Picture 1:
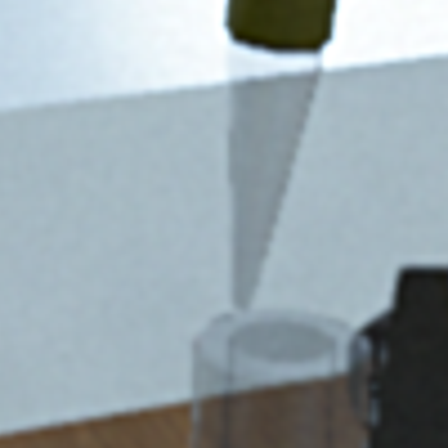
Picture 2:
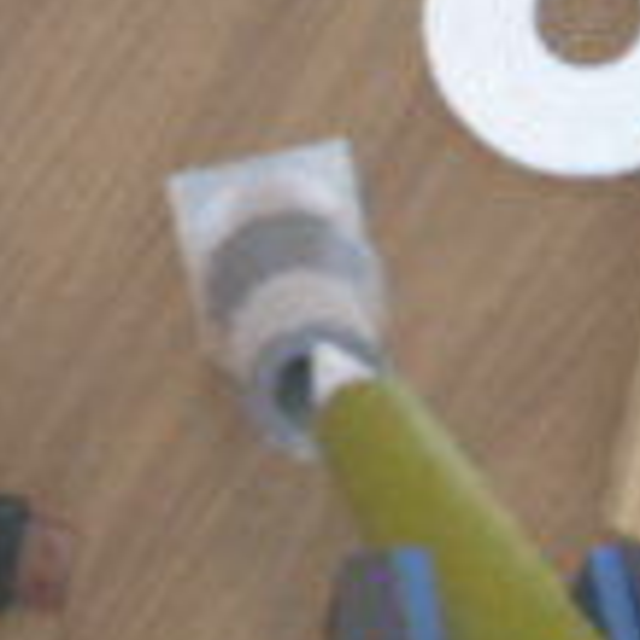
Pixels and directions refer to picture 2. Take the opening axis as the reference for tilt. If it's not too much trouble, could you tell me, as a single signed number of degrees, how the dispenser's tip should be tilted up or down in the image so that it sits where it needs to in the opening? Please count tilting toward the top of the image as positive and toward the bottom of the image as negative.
-3°
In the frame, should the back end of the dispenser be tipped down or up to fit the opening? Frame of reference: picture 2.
up
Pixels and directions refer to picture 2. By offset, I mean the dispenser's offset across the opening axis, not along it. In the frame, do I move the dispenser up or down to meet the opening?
down
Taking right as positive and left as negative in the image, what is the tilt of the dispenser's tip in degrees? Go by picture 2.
-5°
